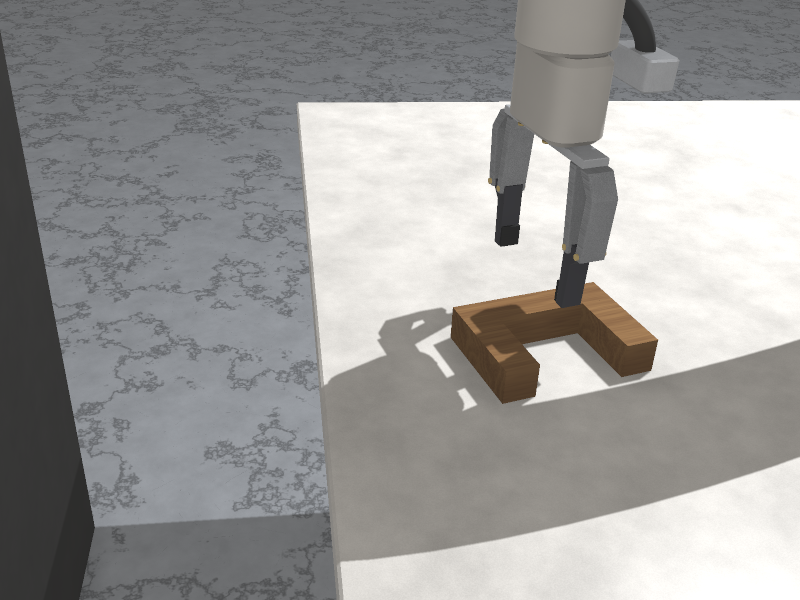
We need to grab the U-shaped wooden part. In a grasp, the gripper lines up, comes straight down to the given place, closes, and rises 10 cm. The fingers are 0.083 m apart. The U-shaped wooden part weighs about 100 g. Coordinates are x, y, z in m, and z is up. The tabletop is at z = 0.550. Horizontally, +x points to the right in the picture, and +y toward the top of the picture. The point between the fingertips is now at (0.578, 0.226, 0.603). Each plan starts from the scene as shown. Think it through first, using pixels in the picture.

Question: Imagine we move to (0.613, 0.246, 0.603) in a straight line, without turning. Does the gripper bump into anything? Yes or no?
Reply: Path of the gripper's tip: (535, 270) to (576, 259)
Height above the table: 0.053 m to 0.053 m
Nothing is in the way.
Answer: No

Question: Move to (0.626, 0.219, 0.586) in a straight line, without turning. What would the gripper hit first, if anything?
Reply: Path of the gripper's tip: (535, 270) to (597, 297)
Height above the table: 0.053 m to 0.036 m
Nothing is in the way.
Answer: Nothing

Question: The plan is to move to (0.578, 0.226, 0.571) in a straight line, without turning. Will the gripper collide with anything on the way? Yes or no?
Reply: Path of the gripper's tip: (535, 270) to (530, 307)
Height above the table: 0.053 m to 0.021 m
Nothing is in the way.
Answer: No

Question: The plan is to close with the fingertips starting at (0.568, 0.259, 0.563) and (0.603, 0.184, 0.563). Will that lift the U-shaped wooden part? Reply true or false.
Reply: Open fingertips: (511, 293) and (570, 348)
Their height above the table: 0.013 m
Way in: clear.
The fingers overlap it by 0.014 m from their tips.
Width at the pads: 0.025 m
Once gripped, the pads press on it head-on.
Weight: about 100 g
Center of mass: (545, 332), 0.022 m horizontally from the middle of where it's gripped
The pads can hold that.
Answer: true

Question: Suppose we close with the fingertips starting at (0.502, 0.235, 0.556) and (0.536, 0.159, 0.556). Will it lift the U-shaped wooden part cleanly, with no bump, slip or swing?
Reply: Open fingertips: (428, 314) and (479, 374)
Their height above the table: 0.006 m
Way in: a finger hits the U-shaped wooden part at (487, 348).
Answer: No.

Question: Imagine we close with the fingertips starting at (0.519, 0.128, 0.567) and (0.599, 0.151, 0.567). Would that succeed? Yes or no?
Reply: Open fingertips: (459, 387) and (572, 371)
Their height above the table: 0.017 m
Way in: clear.
The fingers overlap it by 0.010 m from their tips.
Width at the pads: 0.025 m
Once gripped, the pads press on it head-on.
Weight: about 100 g
Center of mass: (545, 332), 0.069 m horizontally from the middle of where it's gripped
The pads can hold that.
Answer: Yes
